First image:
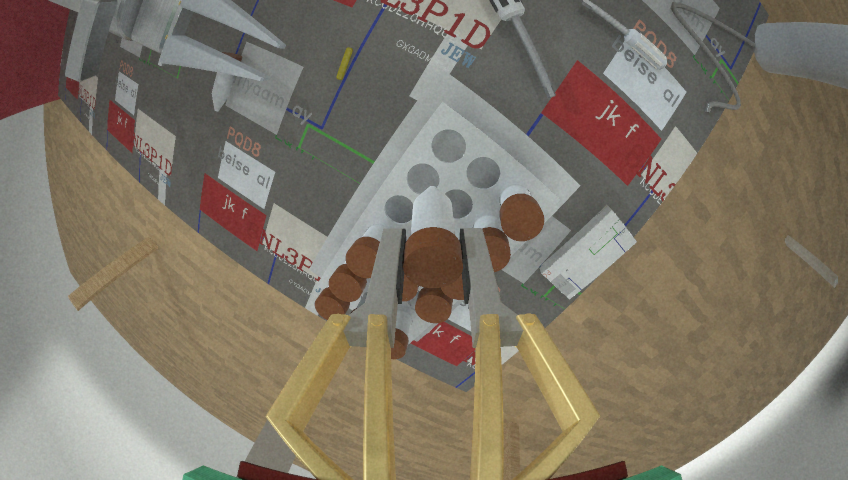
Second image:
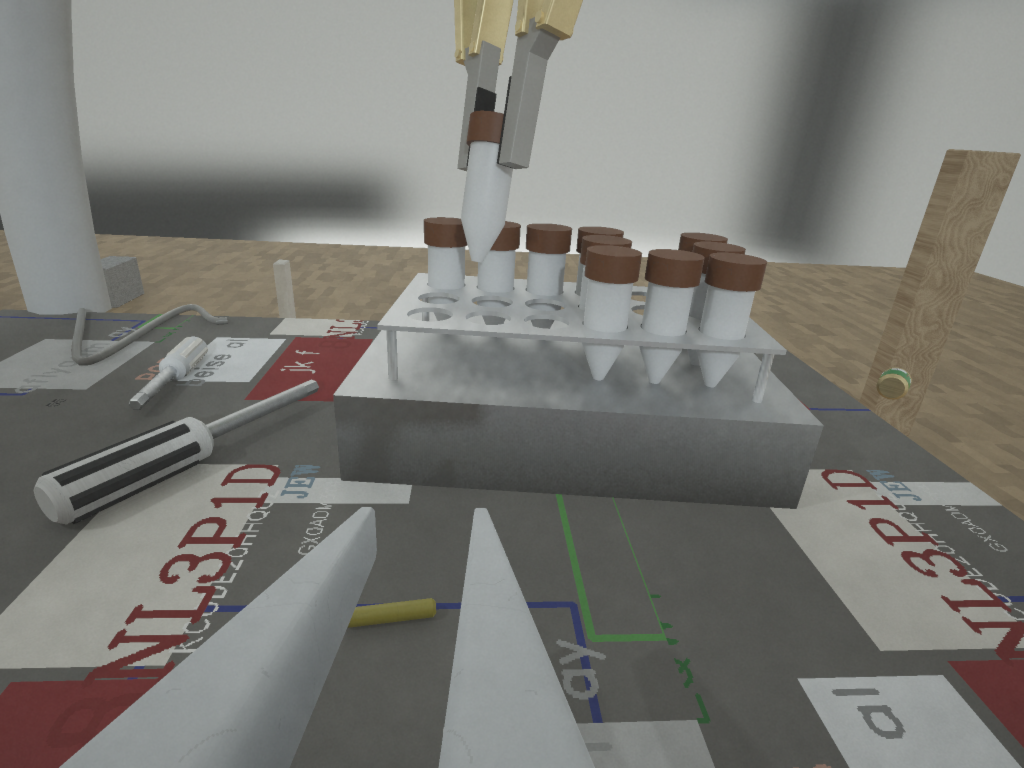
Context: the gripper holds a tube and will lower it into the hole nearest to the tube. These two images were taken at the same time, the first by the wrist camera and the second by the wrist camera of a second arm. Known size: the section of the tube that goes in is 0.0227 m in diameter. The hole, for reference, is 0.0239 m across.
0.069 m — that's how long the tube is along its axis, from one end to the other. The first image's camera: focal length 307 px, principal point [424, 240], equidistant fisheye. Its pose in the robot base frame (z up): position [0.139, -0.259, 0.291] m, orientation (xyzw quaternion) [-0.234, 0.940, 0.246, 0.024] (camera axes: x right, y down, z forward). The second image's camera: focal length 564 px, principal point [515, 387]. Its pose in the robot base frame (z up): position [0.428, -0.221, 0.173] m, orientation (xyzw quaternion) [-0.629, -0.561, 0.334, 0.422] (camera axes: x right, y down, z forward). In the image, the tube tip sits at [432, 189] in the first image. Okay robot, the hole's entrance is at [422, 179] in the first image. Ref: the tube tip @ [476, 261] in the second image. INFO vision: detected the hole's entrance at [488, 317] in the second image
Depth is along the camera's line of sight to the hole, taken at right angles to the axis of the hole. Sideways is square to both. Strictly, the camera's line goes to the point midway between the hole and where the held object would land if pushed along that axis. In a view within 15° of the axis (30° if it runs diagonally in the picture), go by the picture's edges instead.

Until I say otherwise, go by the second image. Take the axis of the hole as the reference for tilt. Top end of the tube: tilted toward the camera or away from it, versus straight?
Away
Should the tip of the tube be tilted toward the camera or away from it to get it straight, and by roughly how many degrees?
Away from the camera, 13.8°
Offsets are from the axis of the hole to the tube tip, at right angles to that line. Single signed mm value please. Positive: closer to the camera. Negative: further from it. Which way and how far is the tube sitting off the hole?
-8.2
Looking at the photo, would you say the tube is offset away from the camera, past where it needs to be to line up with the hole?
Yes
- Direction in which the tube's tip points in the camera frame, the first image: [0.02, -0.64, 0.76]
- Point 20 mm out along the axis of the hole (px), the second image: [489, 280]
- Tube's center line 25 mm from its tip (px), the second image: [484, 212]
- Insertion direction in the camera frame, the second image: [-0.05, 0.91, 0.42]
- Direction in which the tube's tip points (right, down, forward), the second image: [-0.16, 0.97, 0.18]
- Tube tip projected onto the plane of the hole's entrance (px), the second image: [475, 312]
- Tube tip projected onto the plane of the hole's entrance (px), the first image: [437, 178]
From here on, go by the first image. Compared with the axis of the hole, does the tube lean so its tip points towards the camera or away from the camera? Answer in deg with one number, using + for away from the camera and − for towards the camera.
-8.1
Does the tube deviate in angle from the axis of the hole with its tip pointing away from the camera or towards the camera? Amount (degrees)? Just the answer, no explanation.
8.1° towards
